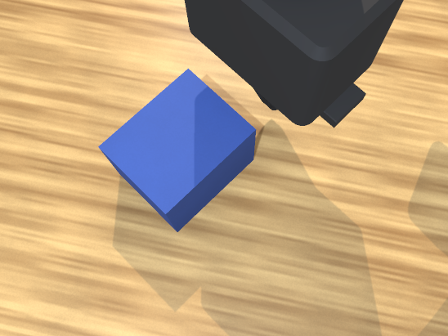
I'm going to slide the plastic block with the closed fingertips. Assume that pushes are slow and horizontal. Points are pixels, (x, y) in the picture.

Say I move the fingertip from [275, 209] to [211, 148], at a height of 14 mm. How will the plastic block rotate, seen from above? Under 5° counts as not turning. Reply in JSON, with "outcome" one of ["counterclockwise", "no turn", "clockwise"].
{"outcome": "counterclockwise"}
